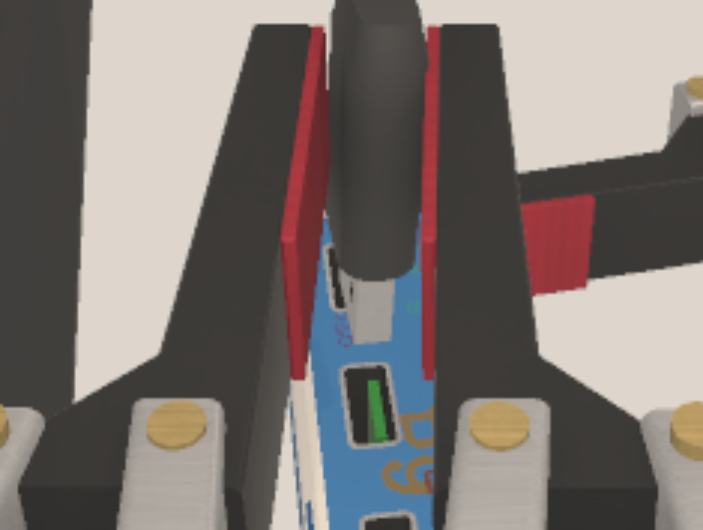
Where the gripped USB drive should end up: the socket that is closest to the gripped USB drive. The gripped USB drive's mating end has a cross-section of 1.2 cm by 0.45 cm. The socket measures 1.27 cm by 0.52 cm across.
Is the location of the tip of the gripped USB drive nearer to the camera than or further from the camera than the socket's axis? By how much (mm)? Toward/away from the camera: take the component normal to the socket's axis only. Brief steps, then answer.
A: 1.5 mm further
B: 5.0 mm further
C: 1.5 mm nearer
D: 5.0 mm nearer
Tip at (364, 309), socket at (369, 404)
Gap along the axis ≈ 11.0 mm
Pushed straight in, it lands at (365, 374)
Its miss has a component of 29.7 px further from the camera
Scale that way ≈ 5.9 px/mm
Offset = 29.7 / 5.9 = 5.0 mm
Final answer: B
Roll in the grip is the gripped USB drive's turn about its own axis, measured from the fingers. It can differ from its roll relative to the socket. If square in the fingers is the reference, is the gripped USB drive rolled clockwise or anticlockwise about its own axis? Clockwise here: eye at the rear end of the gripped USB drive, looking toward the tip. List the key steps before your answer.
Across its tip, its midline runs from (346, 311) to (382, 307)
Square in the fingers, that would run from (346, 308) to (382, 310)
So it's rolled about 12° anticlockwise
Final answer: Anticlockwise
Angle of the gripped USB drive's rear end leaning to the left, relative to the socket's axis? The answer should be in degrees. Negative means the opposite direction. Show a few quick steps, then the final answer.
Tip at (364, 309)
30 mm back along its center line: (375, 110)
If it were straight, that would be at (361, 108)
The difference has a component of 14.1 px to the right
At about 8.91 px/mm, that's 14.1 / 8.91 = 1.6 mm
Its rear end leans asin(1.6 / 30) = 3° that way, so its tip points to the left
Final answer: -3
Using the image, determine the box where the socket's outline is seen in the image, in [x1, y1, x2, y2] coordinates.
[343, 365, 397, 445]
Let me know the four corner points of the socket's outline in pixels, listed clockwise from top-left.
(343, 369), (384, 365), (397, 441), (354, 445)
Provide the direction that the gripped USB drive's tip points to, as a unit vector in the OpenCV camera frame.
[-0.07, 0.85, 0.52]
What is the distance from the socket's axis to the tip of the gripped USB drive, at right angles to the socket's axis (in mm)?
5.1 mm
